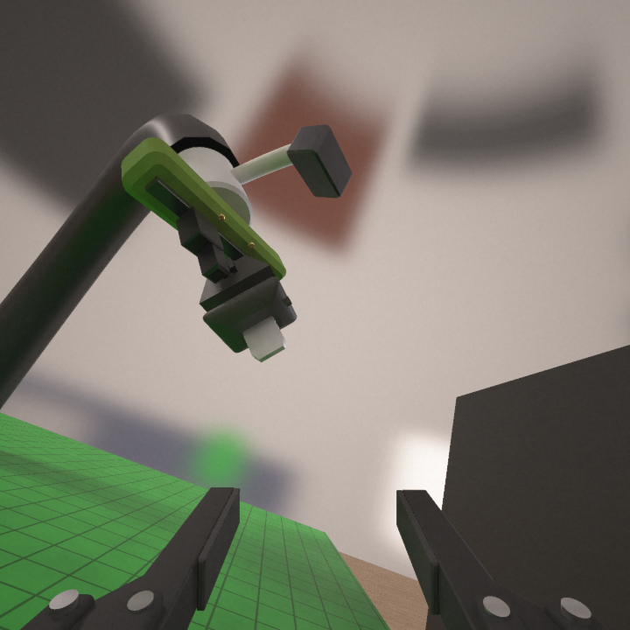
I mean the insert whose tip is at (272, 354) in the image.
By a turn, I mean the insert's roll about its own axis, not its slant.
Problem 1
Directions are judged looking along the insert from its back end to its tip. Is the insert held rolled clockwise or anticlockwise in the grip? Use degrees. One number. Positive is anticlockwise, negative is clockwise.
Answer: 16
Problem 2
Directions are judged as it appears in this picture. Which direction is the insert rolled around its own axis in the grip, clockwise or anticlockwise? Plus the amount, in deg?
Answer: 16° clockwise
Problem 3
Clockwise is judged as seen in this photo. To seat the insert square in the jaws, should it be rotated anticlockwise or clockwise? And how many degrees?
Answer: 16° anticlockwise
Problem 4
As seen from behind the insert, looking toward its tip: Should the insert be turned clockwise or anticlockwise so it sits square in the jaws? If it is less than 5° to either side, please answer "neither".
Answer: clockwise
